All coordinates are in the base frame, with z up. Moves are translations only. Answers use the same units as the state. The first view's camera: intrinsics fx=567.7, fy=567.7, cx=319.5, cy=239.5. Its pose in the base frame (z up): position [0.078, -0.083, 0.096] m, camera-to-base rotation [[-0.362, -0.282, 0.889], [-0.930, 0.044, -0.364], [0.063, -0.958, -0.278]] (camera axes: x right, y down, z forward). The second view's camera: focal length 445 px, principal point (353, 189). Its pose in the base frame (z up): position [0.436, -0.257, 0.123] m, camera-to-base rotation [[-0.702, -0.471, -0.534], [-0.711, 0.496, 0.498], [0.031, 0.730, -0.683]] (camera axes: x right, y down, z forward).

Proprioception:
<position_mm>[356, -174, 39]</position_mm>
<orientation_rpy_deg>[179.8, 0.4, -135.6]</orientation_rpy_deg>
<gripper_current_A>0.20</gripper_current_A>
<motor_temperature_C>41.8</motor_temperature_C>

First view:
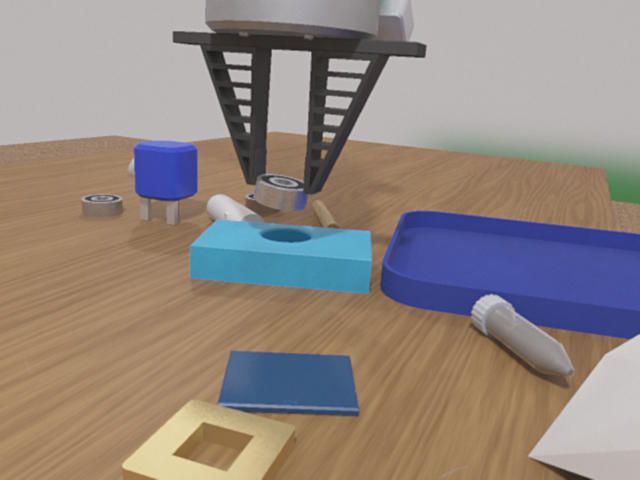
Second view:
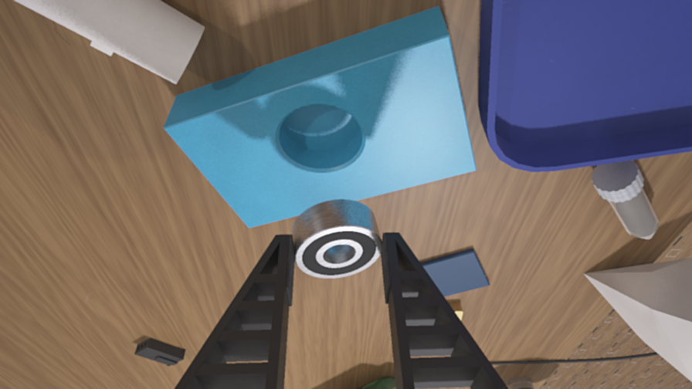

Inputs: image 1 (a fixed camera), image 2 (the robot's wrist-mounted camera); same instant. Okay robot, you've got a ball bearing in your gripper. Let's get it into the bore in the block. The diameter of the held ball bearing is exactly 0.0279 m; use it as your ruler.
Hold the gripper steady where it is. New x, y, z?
[356, -174, 39]
